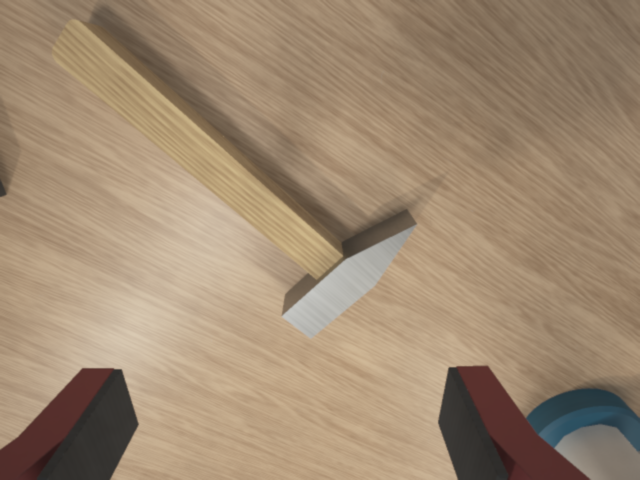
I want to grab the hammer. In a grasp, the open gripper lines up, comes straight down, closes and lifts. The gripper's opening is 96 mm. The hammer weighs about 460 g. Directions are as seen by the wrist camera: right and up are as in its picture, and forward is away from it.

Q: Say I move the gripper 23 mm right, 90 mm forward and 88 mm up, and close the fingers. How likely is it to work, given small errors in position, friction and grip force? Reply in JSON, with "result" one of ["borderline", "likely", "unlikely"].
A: {"result": "unlikely"}

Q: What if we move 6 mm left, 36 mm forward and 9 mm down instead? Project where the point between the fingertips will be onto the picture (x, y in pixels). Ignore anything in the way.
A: (281, 378)

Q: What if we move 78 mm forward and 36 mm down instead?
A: (300, 399)

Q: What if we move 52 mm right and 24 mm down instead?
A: (454, 474)

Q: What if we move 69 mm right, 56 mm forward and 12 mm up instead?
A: (444, 316)
